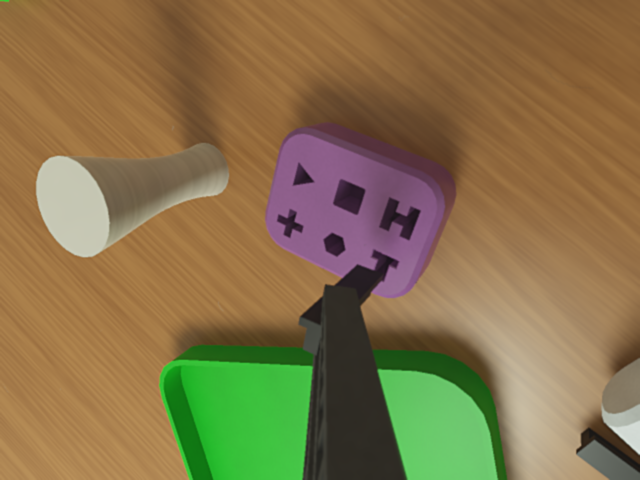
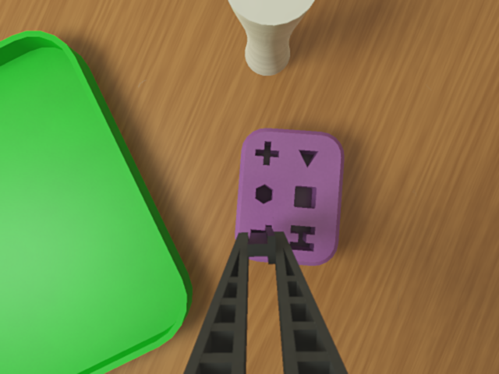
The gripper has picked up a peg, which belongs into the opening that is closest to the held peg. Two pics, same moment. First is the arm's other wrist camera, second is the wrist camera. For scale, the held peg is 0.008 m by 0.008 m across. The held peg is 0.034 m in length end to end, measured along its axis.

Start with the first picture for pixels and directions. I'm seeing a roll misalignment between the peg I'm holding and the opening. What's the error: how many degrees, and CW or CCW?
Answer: 6° CCW
